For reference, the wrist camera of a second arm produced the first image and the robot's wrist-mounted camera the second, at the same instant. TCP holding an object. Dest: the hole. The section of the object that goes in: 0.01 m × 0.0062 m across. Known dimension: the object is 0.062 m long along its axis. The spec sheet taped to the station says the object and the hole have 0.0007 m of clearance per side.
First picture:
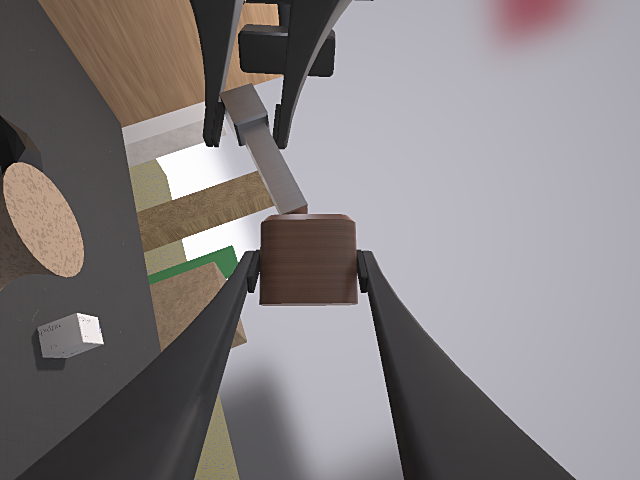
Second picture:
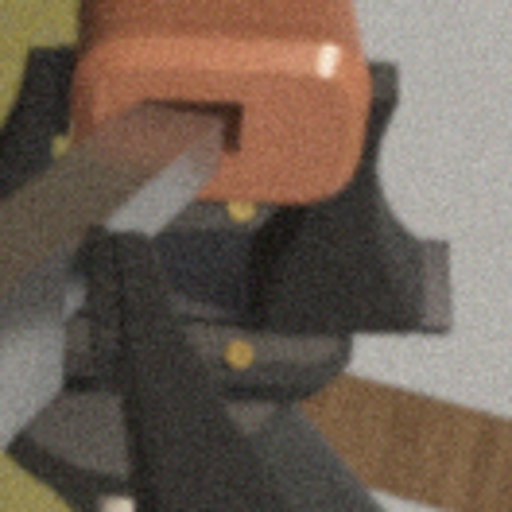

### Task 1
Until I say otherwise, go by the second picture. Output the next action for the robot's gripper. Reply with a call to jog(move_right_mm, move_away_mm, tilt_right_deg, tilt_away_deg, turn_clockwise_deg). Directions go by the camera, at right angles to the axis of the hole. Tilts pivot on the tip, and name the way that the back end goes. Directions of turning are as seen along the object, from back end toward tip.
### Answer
jog(1.3, 1.0, 22, 18, 3)
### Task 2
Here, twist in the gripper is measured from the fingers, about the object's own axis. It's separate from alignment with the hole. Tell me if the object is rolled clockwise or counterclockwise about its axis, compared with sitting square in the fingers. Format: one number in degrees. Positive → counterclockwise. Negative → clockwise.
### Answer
0
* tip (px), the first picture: (295, 214)
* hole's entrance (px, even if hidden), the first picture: (299, 221)
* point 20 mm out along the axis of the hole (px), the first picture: (299, 167)
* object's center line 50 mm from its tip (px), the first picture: (247, 118)
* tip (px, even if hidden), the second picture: (178, 136)
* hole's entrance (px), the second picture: (189, 128)
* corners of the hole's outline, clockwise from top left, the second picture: (139, 98), (245, 102), (238, 157), (135, 153)
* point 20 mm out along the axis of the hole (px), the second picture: (195, 248)
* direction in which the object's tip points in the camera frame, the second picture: [0.45, -0.35, 0.82]
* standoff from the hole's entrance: 2.6 mm
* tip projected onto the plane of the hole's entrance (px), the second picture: (177, 121)
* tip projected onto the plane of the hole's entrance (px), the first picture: (295, 221)
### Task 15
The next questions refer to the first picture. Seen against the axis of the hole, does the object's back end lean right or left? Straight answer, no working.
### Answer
left
